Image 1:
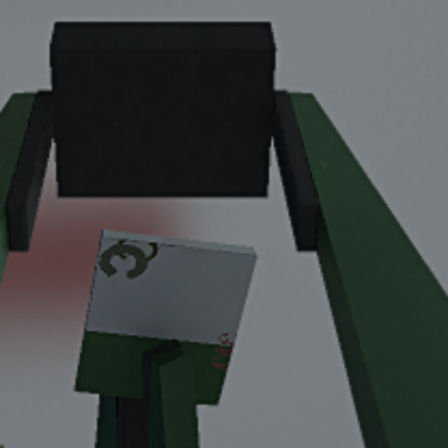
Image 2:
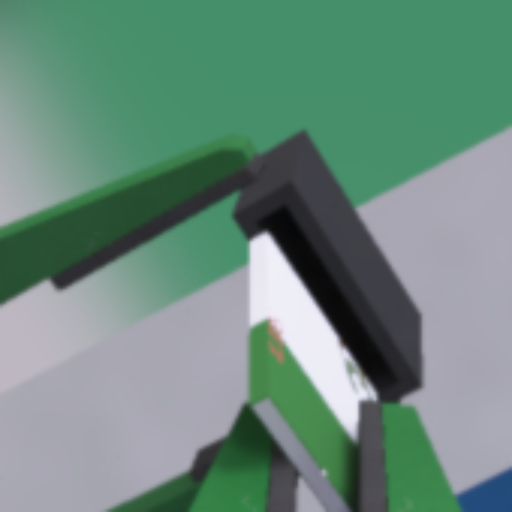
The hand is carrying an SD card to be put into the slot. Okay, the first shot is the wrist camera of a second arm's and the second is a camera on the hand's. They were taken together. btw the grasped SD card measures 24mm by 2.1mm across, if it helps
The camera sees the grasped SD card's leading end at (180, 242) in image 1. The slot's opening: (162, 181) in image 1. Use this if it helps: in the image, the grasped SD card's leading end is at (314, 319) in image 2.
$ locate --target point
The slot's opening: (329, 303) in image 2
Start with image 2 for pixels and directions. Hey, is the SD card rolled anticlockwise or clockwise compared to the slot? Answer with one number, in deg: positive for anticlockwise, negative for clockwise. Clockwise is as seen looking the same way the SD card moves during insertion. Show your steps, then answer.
Across its leading end, its midline runs from (306, 323) to (323, 315)
Matched to the slot, that would run from (306, 324) to (322, 315)
So it's rolled about 2° clockwise
Answer: -2

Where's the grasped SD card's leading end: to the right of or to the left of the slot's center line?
left

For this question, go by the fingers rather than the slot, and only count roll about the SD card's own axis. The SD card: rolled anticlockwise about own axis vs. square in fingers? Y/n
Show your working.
Across its leading end, its midline runs from (306, 323) to (323, 315)
Square in the fingers, that would run from (305, 319) to (324, 319)
So it's rolled about 31° anticlockwise
Answer: yes

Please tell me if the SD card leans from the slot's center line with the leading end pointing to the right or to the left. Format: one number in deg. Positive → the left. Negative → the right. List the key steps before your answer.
Leading end at (314, 319)
30 mm back along its center line: (326, 481)
If it were straight, that would be at (295, 442)
The difference has a component of 36.0 px to the right
At about 10.9 px/mm, that's 36.0 / 10.9 = 3.3 mm
Its rear end leans asin(3.3 / 30) = 6° that way, so its leading end points to the left
Answer: 6

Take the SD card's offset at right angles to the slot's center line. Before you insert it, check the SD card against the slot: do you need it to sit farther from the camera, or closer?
Farther

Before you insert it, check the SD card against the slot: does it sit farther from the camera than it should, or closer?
Closer

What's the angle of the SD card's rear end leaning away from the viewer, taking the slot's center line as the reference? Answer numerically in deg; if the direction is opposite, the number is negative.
7
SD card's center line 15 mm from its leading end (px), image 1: (163, 317)
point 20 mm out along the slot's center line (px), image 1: (162, 289)
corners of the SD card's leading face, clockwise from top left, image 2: (250, 240), (266, 231), (375, 393), (359, 401)
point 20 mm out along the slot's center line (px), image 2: (320, 372)
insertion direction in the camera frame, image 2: [0.05, -0.39, 0.92]
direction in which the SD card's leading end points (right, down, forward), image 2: [-0.04, -0.51, 0.86]
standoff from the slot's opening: 11.2 mm
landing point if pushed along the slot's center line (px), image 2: (320, 284)
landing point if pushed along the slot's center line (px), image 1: (180, 180)
